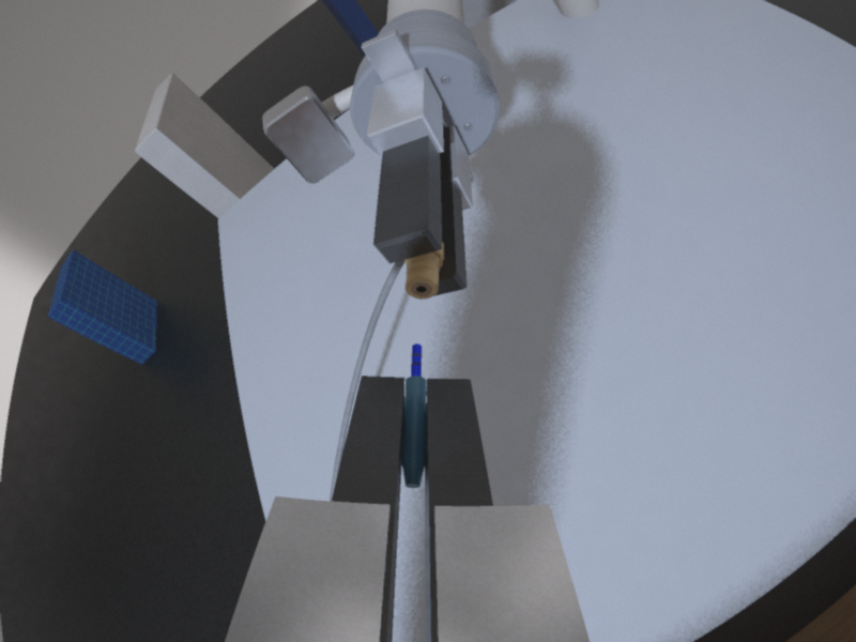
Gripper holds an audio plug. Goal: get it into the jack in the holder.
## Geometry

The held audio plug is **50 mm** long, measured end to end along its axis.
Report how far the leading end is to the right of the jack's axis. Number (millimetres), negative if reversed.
0.0

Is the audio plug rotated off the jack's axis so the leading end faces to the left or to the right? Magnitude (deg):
Left, 2°
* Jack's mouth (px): (421, 289)
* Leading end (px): (417, 345)
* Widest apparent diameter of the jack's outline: 11 px
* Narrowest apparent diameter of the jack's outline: 7 px
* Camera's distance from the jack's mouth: 17.6 cm
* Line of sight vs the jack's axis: 49°
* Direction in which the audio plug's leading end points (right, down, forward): [0.01, -0.80, 0.60]
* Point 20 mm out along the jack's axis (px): (418, 331)
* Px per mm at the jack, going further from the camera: 1.7
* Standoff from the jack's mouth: 27.1 mm
